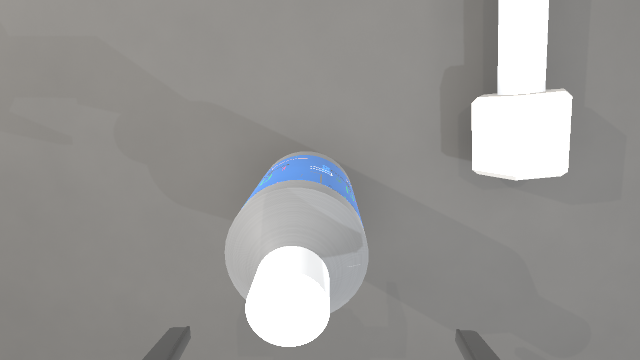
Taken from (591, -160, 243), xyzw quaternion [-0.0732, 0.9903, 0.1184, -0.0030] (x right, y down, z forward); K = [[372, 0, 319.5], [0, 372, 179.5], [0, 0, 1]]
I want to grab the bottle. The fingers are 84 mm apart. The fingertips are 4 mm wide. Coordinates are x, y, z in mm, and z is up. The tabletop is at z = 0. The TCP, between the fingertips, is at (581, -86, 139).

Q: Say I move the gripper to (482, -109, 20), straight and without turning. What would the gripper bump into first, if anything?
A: The bottle

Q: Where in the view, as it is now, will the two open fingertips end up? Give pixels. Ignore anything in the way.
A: (417, 198) and (553, 200)

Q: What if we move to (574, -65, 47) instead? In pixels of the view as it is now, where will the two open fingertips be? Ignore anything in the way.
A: (256, 263) and (403, 264)

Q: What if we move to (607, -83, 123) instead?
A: (133, 298) and (366, 301)

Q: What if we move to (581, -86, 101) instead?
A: (222, 274) and (423, 276)

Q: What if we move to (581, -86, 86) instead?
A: (231, 257) and (415, 259)
